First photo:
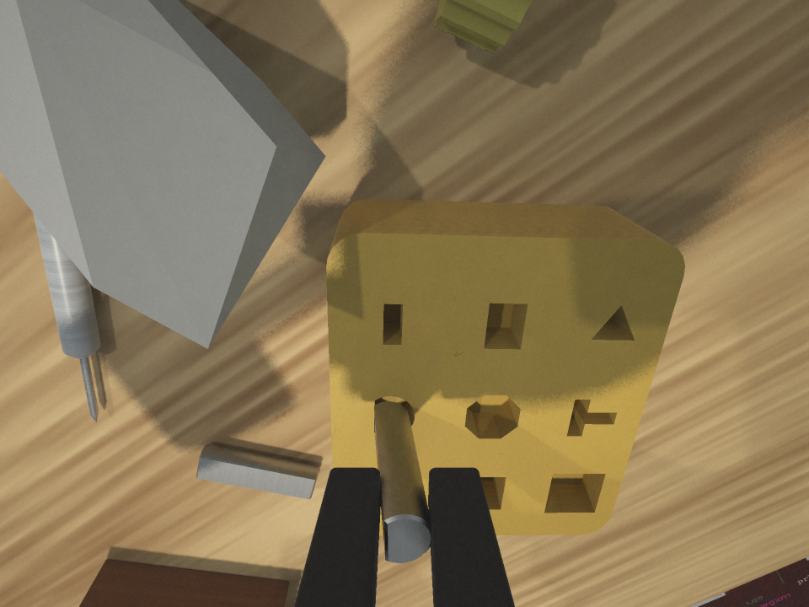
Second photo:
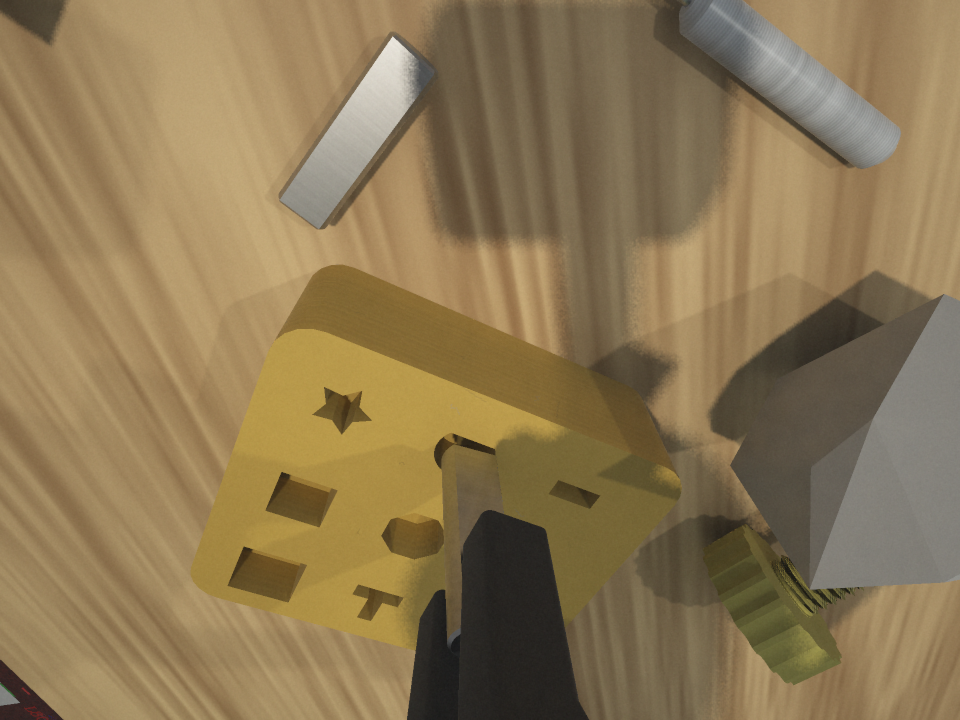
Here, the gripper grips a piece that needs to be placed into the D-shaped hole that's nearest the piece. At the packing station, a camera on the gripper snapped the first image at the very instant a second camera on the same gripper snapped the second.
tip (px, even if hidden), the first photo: (387, 419)
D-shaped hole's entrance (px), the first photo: (389, 416)
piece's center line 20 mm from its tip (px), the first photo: (394, 475)
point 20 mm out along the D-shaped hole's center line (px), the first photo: (390, 478)
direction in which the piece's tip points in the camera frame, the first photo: [-0.11, -0.34, 0.93]
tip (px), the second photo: (468, 458)
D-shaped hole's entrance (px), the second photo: (464, 454)
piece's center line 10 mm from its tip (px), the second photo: (472, 498)
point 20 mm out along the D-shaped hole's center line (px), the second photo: (465, 531)
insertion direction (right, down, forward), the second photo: [-0.03, -0.51, 0.86]
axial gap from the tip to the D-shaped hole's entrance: 1.7 mm
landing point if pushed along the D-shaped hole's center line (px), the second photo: (468, 453)
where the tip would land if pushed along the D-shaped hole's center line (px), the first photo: (387, 415)

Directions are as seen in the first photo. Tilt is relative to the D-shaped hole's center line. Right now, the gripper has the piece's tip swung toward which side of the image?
Left

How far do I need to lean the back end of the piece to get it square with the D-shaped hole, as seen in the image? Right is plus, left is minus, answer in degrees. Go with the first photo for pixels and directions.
-4.1°

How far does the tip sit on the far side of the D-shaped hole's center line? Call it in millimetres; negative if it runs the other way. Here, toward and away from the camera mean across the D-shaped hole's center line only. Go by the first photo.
-0.5

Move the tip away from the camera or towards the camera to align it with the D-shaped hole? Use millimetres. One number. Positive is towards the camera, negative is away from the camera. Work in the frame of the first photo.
-0.5

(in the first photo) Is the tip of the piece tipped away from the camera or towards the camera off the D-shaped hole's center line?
away

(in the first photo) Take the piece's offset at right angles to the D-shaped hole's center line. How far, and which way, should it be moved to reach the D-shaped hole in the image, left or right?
0.7 mm right

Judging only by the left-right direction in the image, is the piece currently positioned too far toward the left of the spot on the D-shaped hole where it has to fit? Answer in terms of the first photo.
Yes

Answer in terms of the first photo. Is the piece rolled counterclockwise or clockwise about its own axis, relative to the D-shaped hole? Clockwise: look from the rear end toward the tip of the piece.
counterclockwise
